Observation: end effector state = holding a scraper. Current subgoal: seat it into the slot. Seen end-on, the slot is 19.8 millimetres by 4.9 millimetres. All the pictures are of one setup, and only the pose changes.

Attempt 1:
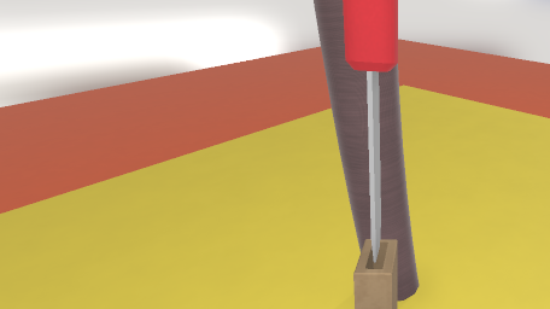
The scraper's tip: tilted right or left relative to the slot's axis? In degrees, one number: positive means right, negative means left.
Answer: 0
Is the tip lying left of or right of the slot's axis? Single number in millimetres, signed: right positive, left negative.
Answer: 0
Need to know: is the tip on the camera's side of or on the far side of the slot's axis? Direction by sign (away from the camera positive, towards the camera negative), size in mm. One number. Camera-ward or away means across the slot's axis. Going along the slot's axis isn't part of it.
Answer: 0
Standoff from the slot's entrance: 0 mm

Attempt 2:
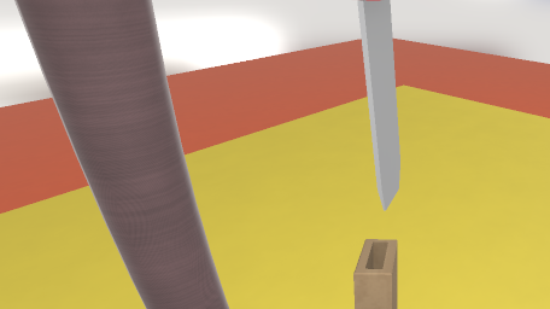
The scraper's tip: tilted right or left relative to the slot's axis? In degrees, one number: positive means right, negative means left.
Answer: +4
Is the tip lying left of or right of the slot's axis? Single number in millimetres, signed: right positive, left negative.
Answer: +4
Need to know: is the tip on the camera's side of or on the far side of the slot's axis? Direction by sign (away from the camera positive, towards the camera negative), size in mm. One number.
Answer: -1
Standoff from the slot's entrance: 18 mm

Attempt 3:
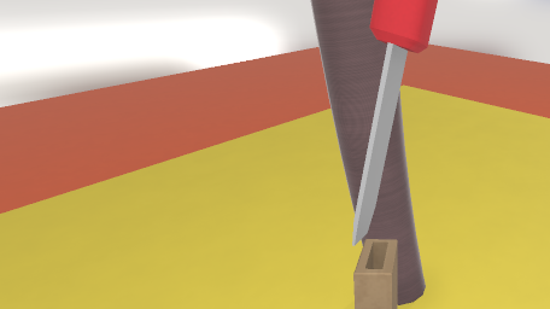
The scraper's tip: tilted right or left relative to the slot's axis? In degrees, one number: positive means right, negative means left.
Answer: -12
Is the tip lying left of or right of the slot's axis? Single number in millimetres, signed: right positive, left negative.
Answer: -5
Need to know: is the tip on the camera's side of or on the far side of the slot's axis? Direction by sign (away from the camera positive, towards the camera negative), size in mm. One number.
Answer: -5
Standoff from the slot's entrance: 7 mm

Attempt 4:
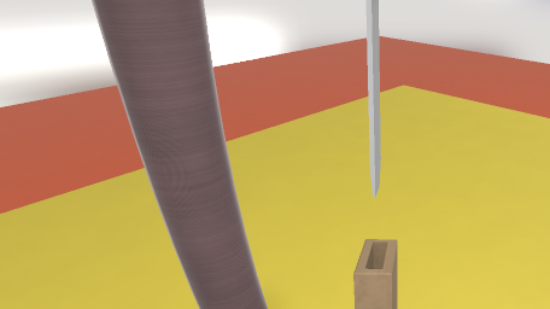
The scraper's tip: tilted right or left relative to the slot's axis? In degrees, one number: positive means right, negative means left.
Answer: 0
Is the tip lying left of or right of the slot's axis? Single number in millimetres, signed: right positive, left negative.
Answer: 0
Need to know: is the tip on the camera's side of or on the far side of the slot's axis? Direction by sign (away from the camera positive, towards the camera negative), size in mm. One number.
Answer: 0
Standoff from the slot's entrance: 20 mm

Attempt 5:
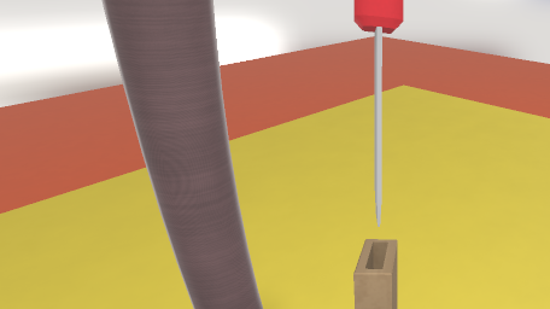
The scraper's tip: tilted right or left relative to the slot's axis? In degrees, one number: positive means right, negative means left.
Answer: -1
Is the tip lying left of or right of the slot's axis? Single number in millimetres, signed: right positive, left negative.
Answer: 0
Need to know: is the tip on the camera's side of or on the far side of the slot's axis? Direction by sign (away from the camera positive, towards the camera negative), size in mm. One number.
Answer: +3
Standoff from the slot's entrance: 10 mm

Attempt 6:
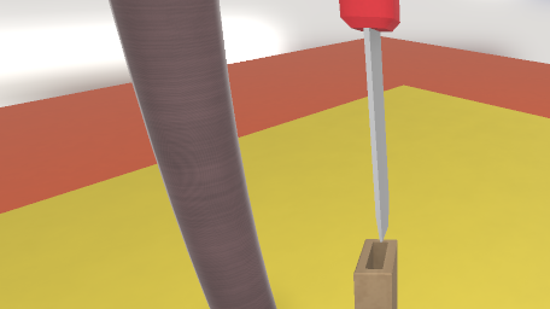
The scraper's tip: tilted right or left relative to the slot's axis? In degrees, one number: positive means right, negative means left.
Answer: +2
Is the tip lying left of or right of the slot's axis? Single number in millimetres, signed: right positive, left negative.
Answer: +2
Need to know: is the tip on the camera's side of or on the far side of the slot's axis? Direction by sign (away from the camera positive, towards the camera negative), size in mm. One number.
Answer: -6
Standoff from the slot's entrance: 9 mm

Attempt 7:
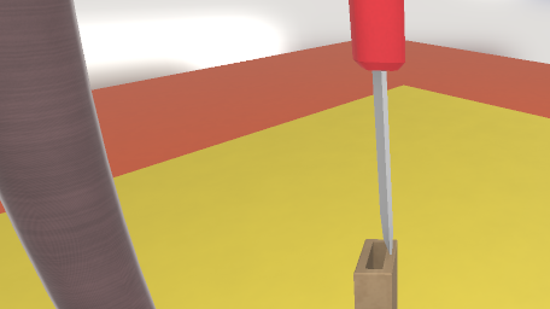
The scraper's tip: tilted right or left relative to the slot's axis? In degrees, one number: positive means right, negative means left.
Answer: +2
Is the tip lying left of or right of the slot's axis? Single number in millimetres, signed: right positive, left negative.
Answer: +3
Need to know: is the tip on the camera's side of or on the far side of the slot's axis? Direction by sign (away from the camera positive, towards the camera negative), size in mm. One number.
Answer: +5
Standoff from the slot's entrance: 1 mm
